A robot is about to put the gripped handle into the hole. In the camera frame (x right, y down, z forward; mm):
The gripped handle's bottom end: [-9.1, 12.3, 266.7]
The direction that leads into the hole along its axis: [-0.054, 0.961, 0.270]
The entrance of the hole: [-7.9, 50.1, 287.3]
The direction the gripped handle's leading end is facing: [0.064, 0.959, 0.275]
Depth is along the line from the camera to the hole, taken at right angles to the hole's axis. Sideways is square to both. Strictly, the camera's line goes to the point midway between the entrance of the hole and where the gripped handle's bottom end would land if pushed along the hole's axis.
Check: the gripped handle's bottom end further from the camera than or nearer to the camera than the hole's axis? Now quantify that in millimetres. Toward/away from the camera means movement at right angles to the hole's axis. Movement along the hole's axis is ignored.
9.6 mm nearer

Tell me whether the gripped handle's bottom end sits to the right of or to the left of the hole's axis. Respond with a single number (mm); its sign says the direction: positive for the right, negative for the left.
-3.7

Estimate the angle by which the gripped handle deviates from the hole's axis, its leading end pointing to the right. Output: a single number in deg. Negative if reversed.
+7

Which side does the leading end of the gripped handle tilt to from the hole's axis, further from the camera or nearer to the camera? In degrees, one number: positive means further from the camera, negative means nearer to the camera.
0
